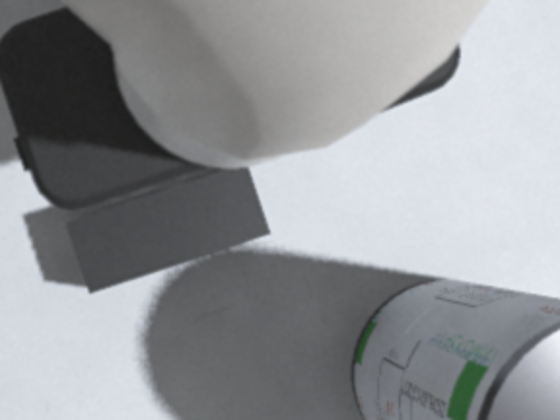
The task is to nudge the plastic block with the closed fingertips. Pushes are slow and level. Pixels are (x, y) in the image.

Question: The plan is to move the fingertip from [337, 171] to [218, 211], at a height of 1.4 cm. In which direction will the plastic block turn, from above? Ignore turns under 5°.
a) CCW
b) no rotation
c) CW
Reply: b
